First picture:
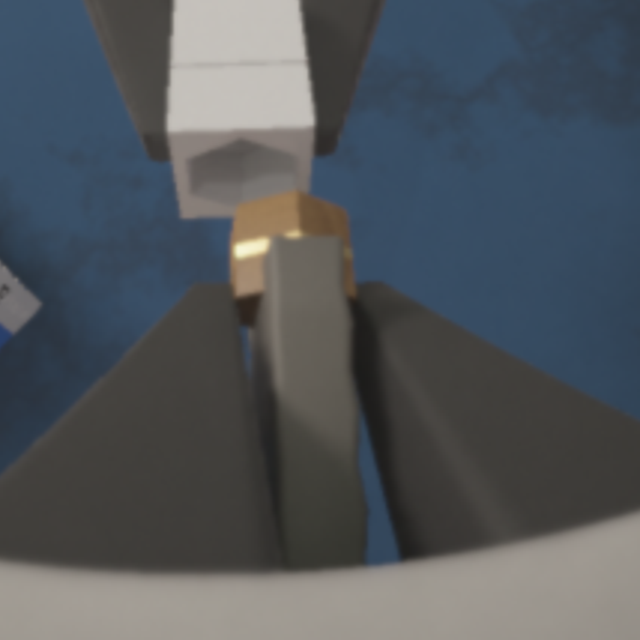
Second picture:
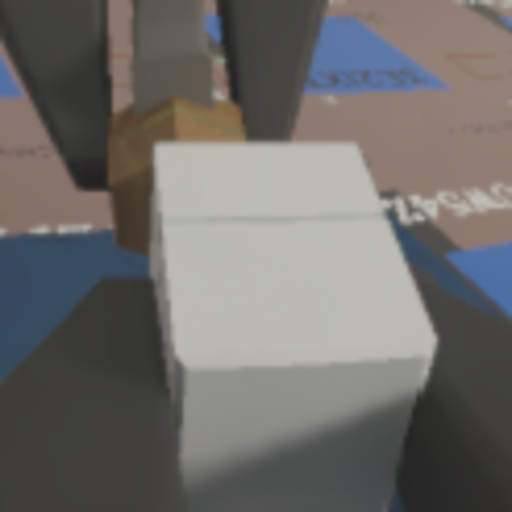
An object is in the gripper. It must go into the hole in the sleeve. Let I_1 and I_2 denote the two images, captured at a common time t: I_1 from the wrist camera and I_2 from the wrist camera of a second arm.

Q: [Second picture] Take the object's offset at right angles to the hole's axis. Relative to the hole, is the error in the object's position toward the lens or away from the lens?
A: Away from the lens

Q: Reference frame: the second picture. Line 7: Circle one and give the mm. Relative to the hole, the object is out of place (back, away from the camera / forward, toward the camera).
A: Back, away from the camera, 0.9 mm

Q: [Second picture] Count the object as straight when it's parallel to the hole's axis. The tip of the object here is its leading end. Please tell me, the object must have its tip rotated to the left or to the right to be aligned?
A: To the right.

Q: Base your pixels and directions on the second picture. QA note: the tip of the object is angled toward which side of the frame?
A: Left

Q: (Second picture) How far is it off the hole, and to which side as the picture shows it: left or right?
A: 5.3 mm to the left

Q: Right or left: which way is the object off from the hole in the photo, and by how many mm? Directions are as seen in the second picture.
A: Left, 5.3 mm
